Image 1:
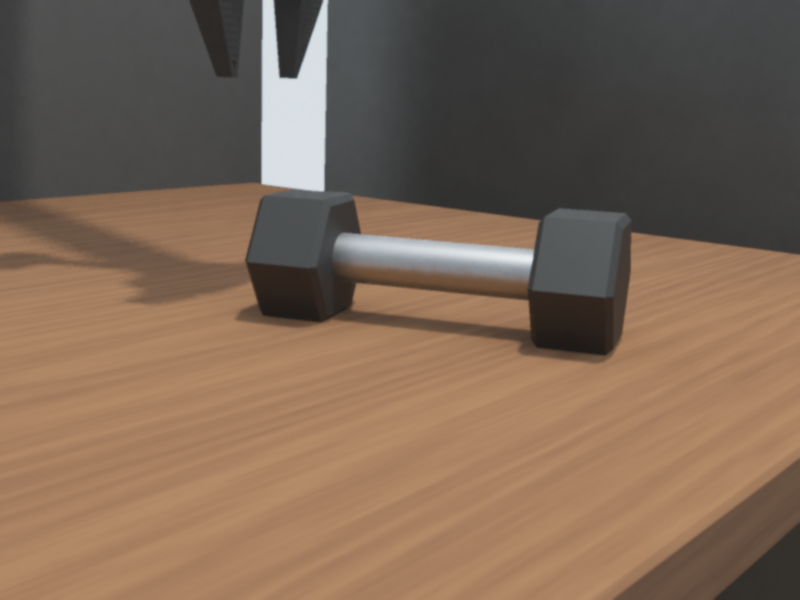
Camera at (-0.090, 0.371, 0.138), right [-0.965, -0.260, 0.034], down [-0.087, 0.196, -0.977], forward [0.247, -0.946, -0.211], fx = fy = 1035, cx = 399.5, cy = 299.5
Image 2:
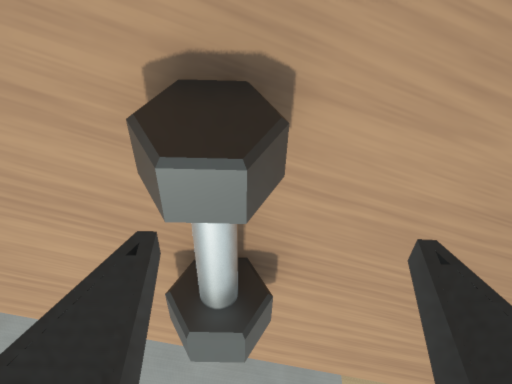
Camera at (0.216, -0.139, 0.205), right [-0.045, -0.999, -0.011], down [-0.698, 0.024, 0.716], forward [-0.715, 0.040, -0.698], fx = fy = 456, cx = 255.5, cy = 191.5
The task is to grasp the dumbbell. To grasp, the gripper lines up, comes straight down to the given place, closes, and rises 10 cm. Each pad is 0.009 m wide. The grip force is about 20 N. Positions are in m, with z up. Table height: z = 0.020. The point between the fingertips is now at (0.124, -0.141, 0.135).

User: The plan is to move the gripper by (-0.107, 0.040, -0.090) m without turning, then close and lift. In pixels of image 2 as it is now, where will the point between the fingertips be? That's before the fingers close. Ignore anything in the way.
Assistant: (209, 237)

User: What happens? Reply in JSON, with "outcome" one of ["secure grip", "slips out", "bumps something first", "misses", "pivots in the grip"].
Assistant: {"outcome": "secure grip"}

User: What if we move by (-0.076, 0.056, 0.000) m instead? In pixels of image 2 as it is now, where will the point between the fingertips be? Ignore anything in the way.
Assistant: (136, 373)

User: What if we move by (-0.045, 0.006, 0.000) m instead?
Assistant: (266, 331)
